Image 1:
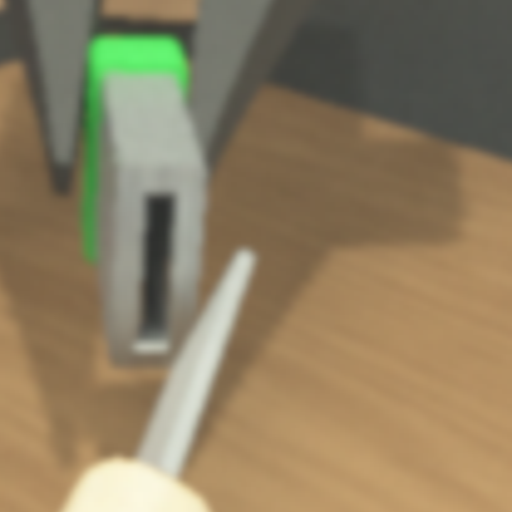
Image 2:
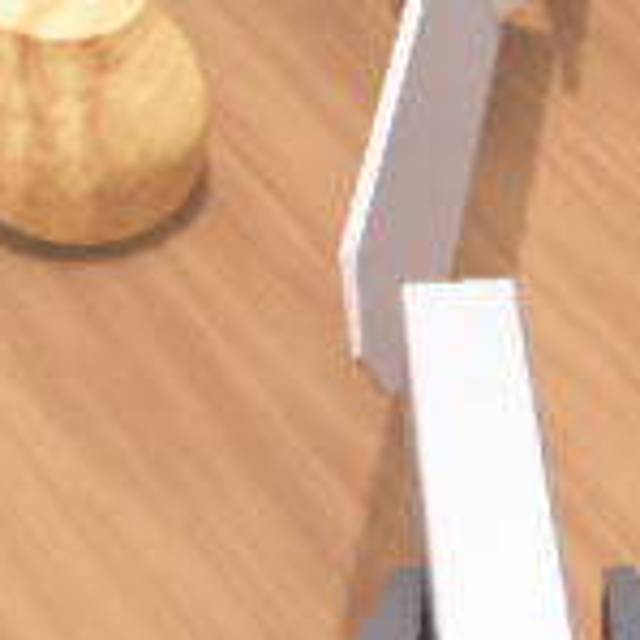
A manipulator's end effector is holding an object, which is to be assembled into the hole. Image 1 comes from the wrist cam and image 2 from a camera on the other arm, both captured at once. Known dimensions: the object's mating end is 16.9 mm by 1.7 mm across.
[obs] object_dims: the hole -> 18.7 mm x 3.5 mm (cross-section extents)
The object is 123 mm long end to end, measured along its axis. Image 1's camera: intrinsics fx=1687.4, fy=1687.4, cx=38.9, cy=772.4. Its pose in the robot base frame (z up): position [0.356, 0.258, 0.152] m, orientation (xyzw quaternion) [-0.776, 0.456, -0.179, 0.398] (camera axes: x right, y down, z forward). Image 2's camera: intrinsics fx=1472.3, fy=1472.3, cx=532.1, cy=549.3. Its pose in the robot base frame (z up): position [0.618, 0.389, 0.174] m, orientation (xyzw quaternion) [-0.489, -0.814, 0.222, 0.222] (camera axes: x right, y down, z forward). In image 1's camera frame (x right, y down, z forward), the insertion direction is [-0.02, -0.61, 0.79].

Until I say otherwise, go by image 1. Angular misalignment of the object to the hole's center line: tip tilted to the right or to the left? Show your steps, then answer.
Tip at (222, 289)
50 mm back along its center line: (152, 474)
If it were straight, that would be at (276, 482)
The difference has a component of 118.9 px to the left
At about 10.28 px/mm, that's 118.9 / 10.28 = 11.6 mm
Its back end leans asin(11.6 / 50) = 13° that way, so its tip points to the right
So: Right

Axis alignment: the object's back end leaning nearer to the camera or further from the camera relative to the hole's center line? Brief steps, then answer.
Tip at (222, 289)
50 mm back along its center line: (152, 474)
If it were straight, that would be at (276, 482)
The difference has a component of 33.5 px nearer to the camera
At about 9.05 px/mm, that's 33.5 / 9.05 = 3.7 mm
Its back end leans asin(3.7 / 50) = 4° that way, so its tip points further from the camera
So: Nearer

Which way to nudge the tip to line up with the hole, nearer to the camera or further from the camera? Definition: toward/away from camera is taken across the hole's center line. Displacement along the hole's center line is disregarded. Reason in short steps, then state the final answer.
Image 1: tip at (222, 289), hole at (156, 271)
Image 2: tip at (372, 376), hole at (457, 378)
Let g be the gap along the axis, d the offset away from image 1's camera, and s the offset to the right in image 1
s ≈ 7.2 mm
In image 1 it looks 3.8 mm out along the axis: 0.36 g + 0.93 d - 0.04 s = 3.8
In image 2 it looks 1.2 mm out along the axis: 0.76 g - 0.6 d + 0.25 s = 1.2
Solving: g = 2.1 mm, d = 3.6 mm
So: Nearer

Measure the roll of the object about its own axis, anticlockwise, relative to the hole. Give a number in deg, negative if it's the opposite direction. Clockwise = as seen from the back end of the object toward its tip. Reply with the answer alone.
-24

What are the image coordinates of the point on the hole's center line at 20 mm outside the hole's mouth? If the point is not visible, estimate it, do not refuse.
(169, 337)

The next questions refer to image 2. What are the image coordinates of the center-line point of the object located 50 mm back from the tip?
(450, 46)

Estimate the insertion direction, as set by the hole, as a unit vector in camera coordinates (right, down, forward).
[0.13, 0.82, -0.55]

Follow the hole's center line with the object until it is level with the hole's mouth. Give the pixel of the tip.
(373, 393)

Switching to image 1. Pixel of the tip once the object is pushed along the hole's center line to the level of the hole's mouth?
(220, 283)

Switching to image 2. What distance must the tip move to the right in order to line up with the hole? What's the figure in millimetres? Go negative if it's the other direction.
+8.0

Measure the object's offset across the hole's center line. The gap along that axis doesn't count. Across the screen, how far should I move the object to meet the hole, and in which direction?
8.0 mm to the right
